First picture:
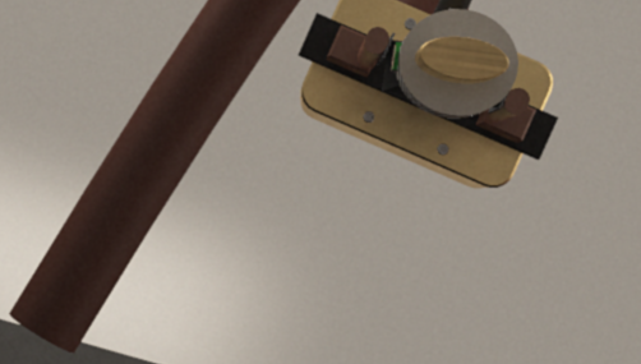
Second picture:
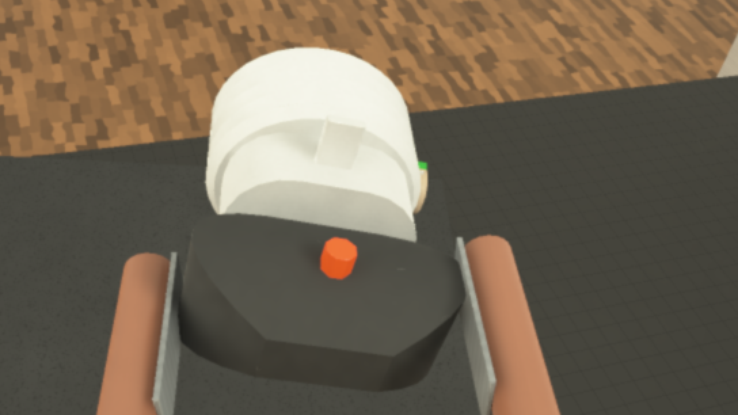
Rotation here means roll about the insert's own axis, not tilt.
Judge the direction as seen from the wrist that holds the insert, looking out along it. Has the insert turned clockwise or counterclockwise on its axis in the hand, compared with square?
clockwise

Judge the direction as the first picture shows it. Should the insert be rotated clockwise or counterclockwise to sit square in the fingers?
clockwise

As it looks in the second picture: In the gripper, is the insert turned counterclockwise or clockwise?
clockwise

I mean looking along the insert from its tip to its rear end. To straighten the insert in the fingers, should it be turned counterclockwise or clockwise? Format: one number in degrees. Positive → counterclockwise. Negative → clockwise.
-15.7

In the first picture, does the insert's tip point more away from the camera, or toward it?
toward

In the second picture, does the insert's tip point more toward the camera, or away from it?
away
